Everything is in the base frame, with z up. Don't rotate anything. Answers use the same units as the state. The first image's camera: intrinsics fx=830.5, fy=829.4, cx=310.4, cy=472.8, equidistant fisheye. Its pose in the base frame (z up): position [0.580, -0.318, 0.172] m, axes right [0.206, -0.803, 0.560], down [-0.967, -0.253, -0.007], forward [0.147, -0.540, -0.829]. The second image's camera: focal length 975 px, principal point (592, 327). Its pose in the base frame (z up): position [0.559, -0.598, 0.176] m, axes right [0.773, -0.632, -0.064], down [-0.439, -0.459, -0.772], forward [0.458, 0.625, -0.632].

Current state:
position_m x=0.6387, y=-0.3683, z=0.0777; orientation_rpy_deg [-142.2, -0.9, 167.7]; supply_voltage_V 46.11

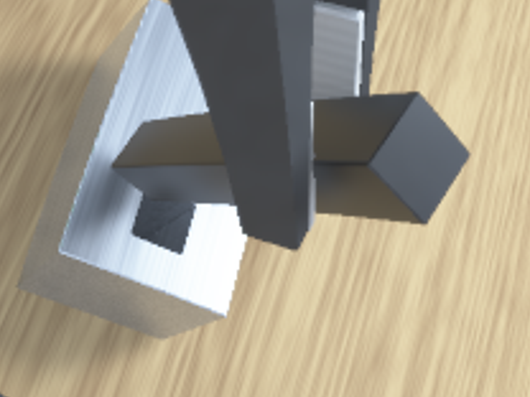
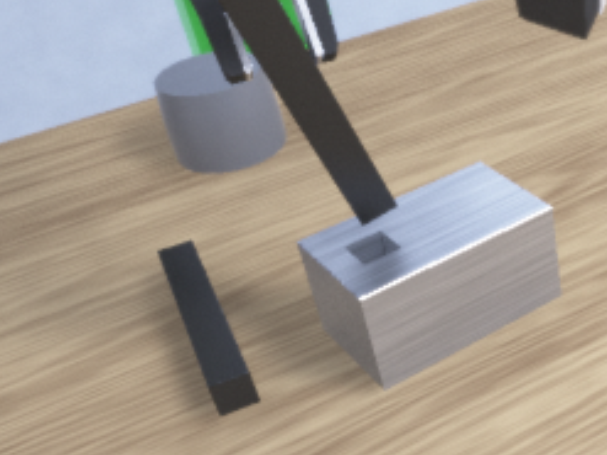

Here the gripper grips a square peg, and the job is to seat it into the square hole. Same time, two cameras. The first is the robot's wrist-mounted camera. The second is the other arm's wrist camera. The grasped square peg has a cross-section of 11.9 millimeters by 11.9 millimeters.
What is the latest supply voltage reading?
46.11 V
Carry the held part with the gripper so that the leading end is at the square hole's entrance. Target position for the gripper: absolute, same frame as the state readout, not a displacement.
x=0.6314, y=-0.3776, z=0.0705
